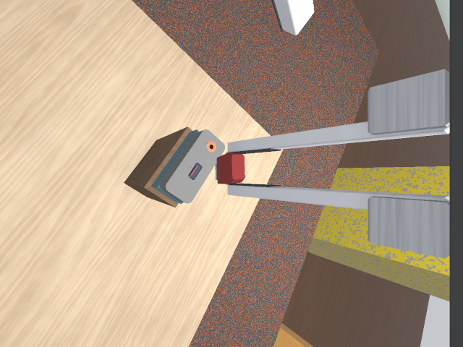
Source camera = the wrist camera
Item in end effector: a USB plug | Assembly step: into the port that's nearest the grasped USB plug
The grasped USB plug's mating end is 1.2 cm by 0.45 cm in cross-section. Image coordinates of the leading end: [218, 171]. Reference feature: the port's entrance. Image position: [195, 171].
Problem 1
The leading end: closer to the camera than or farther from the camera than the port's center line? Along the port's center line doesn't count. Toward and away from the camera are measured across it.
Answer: Farther
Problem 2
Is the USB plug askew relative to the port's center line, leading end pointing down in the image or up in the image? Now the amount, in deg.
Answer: Down, 4°
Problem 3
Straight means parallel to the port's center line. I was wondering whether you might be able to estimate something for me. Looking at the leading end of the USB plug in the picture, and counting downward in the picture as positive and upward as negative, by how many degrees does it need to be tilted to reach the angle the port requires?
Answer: -4°
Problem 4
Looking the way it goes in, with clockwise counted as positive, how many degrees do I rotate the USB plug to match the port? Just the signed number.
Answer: +35
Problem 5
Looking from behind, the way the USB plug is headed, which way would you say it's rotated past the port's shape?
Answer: Counterclockwise.
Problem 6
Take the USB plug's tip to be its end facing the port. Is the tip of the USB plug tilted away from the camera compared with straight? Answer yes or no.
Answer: yes
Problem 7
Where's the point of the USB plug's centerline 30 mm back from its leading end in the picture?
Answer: [233, 168]
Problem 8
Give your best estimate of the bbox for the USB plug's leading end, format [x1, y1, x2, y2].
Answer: [215, 163, 221, 180]
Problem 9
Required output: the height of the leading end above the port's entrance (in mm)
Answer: 26 mm
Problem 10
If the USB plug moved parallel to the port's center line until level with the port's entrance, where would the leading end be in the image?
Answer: [202, 171]
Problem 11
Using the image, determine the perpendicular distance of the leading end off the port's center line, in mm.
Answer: 7 mm
